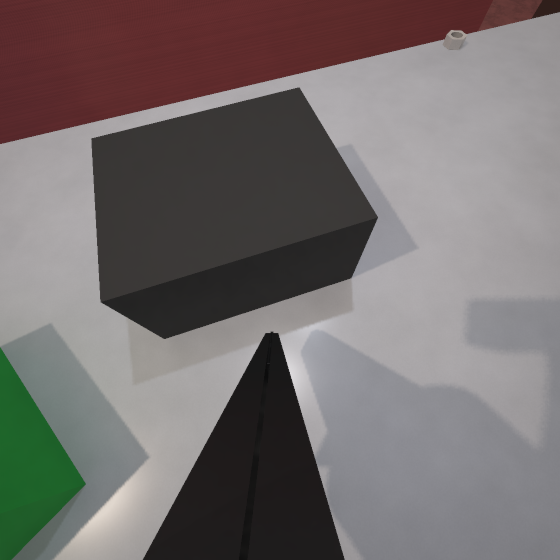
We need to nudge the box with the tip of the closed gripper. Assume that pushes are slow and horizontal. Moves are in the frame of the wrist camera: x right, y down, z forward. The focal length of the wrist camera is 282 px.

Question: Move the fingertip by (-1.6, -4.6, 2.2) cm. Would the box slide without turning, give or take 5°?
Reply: Yes

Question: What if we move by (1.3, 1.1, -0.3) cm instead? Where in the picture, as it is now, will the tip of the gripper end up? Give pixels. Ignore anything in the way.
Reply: (296, 365)
